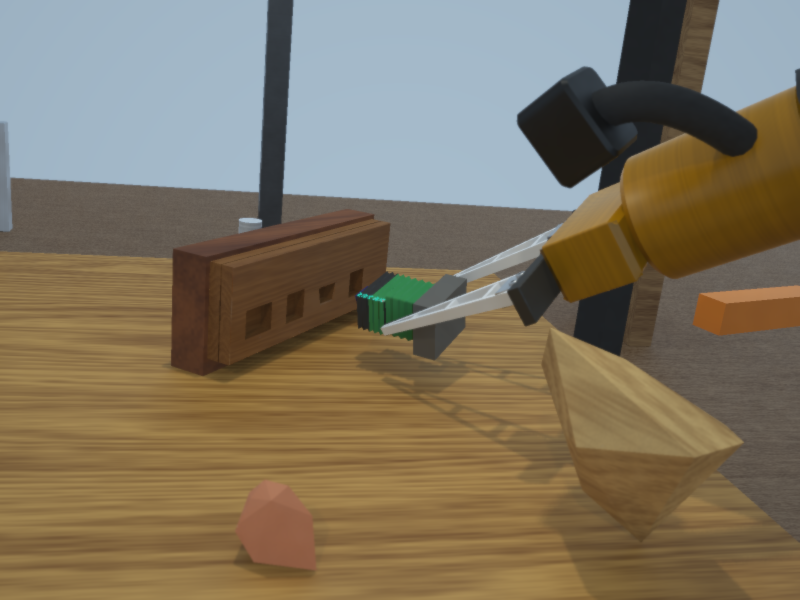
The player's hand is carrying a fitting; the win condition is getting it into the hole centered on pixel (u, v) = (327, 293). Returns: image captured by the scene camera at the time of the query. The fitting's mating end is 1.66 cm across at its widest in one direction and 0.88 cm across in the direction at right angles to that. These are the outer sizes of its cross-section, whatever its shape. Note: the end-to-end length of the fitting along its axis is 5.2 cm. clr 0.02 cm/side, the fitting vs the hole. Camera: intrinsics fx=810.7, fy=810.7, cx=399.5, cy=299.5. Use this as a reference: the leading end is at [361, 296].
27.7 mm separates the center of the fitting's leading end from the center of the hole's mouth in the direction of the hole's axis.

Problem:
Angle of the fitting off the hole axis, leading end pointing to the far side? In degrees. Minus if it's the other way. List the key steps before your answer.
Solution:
Leading end at [361, 296]
30 mm back along its center line: [411, 309]
If it were straight, that would be at [411, 309]
The difference has a component of 0.0 px to the far side
At about 0.79 px/mm, that's 0.0 / 0.79 = 0.0 mm
Its rear end leans asin(0.0 / 30) = 0° that way
So: 0
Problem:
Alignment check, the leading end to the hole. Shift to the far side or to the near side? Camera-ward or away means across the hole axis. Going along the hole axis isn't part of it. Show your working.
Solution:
Leading end at [361, 296], hole at [327, 293]
Gap along the axis ≈ 27.7 mm
Pushed straight in, it lands at [317, 285]
Its miss has a component of 11.8 px to the near side
Scale that way ≈ 0.92 px/mm
Offset = 11.8 / 0.92 = 12.8 mm
So: far side
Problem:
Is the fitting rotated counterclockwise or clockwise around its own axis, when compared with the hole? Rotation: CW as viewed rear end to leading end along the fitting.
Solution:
counterclockwise
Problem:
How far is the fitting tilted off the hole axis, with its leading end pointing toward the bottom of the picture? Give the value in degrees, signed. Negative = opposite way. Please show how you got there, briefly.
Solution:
Leading end at [361, 296]
30 mm back along its center line: [411, 309]
If it were straight, that would be at [411, 309]
The difference has a component of 0.0 px toward the top of the picture
At about 1.95 px/mm, that's 0.0 / 1.95 = 0.0 mm
Its rear end leans asin(0.0 / 30) = 0° that way
So: 0
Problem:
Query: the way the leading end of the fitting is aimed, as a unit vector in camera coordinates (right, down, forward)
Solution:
[-0.88, -0.22, 0.42]
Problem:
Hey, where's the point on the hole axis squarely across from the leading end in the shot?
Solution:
[370, 304]
